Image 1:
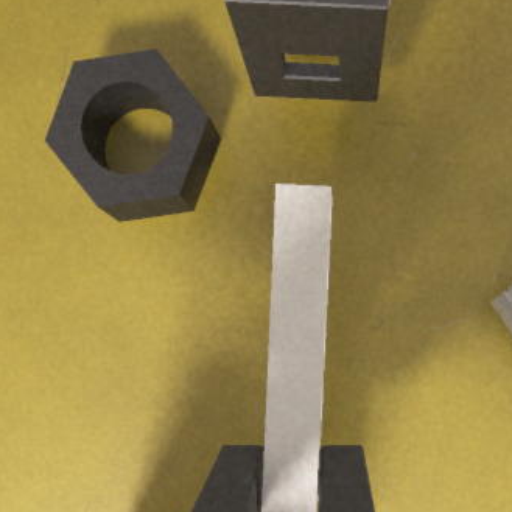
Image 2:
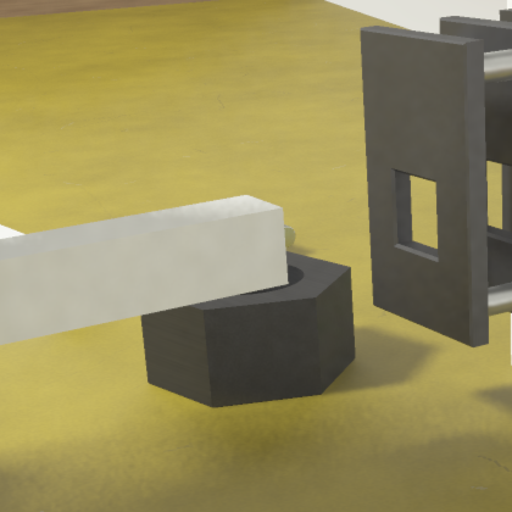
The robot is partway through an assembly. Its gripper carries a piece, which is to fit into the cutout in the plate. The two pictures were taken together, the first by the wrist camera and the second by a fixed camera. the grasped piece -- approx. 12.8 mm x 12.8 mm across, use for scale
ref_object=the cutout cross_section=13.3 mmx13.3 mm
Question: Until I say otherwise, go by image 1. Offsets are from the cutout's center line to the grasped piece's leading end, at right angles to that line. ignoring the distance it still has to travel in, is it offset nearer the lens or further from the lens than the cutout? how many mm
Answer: nearer the lens, 1 mm
